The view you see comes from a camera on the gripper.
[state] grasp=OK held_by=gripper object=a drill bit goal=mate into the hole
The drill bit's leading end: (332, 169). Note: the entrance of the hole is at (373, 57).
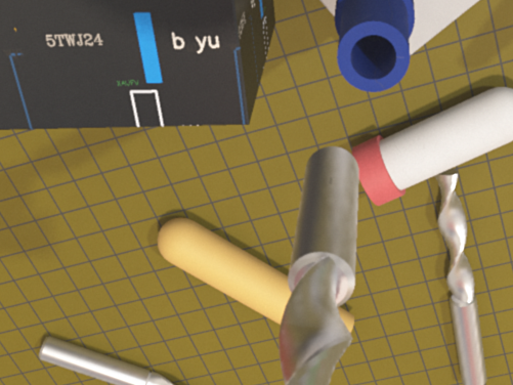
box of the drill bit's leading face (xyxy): [311, 149, 353, 189]
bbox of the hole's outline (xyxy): [350, 34, 396, 79]
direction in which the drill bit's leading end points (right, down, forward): [0.02, -0.56, 0.83]
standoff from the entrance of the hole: 6.00 cm
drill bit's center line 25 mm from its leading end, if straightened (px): (326, 232)
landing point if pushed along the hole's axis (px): (342, 60)
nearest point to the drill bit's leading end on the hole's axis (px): (370, 167)

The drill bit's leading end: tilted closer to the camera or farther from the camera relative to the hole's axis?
farther

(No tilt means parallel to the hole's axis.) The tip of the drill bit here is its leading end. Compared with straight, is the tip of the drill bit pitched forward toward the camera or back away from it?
The tip is pitched back away from the camera.

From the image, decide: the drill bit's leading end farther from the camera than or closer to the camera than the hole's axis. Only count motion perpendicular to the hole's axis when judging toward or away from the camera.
farther

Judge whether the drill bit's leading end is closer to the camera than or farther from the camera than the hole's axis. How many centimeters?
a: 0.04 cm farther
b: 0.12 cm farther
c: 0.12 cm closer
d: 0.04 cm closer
b
